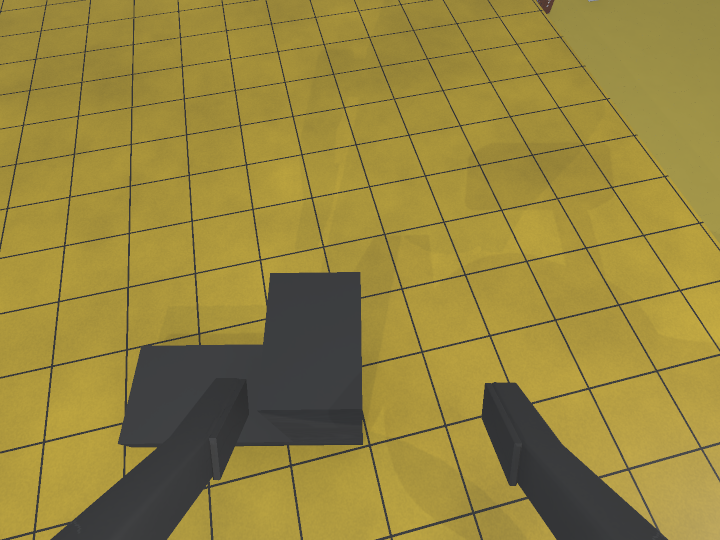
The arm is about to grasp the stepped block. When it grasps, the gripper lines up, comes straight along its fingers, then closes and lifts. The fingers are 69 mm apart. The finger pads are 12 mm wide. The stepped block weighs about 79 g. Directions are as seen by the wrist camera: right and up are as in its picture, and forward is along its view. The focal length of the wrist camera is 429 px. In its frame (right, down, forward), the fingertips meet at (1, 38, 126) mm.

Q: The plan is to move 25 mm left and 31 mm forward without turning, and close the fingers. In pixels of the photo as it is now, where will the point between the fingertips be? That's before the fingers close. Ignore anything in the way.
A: (295, 372)

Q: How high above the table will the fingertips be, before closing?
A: 17 mm

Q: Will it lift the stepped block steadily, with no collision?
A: Yes.
